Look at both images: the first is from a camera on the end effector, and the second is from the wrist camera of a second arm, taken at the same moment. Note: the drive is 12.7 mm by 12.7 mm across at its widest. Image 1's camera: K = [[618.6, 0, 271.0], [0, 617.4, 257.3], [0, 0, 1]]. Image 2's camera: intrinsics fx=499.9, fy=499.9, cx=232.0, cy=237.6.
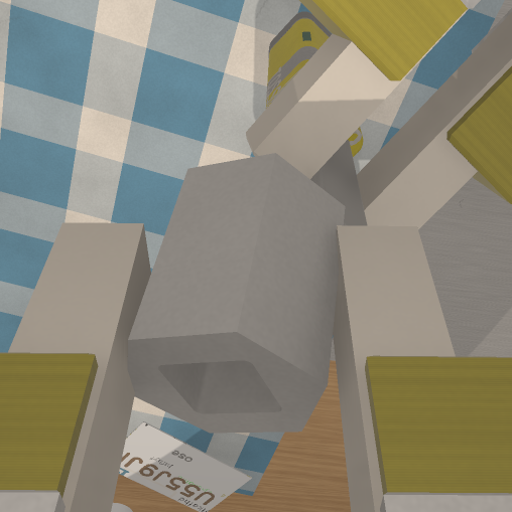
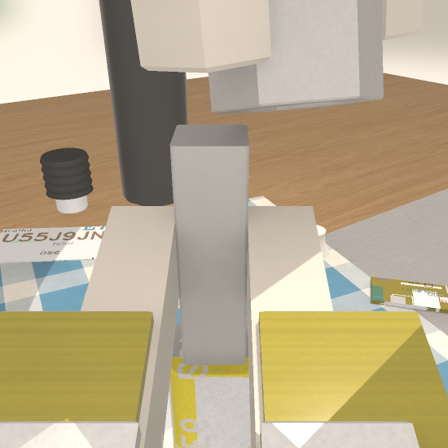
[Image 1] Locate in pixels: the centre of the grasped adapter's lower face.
[259, 217]

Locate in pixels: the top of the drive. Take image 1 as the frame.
[323, 249]

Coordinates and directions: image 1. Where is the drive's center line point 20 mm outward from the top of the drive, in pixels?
[331, 323]

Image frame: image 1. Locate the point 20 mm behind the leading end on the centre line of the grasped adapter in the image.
[237, 317]

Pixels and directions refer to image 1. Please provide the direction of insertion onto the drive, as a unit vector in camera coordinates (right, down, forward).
[0.02, -0.57, 0.82]

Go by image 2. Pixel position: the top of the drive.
[210, 134]

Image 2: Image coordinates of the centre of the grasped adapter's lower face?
[297, 106]

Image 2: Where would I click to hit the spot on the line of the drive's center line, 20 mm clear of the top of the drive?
[208, 4]

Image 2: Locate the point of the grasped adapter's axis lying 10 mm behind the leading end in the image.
[294, 43]

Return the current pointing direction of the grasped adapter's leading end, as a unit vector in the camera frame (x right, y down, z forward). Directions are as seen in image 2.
[0.08, 0.97, 0.21]

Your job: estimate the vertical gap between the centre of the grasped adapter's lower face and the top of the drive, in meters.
0.0046

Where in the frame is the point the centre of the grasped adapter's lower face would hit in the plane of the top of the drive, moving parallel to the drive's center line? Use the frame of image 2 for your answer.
[295, 133]

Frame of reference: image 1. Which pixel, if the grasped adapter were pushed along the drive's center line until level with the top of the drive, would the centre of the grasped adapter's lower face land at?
[260, 203]

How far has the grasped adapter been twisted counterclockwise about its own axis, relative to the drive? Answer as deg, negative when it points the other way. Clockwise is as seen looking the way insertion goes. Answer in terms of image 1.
-29

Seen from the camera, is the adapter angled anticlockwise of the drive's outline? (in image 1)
No

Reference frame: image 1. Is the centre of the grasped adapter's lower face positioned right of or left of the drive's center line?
Left

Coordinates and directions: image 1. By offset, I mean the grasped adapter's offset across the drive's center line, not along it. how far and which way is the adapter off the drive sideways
10.8 mm left

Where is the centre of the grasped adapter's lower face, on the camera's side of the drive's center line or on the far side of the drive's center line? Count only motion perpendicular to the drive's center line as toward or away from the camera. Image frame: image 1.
Camera's side

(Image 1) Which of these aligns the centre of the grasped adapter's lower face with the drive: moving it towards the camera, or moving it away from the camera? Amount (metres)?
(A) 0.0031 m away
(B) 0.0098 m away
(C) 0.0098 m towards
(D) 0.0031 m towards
B

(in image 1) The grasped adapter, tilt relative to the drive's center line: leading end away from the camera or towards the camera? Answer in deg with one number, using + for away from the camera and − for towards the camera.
-15

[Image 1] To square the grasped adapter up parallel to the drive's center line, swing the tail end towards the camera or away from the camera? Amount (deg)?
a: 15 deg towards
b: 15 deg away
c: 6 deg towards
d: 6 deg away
a

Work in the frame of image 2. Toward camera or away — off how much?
1.5 mm away from the camera.

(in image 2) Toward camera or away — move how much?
1.5 mm toward the camera.
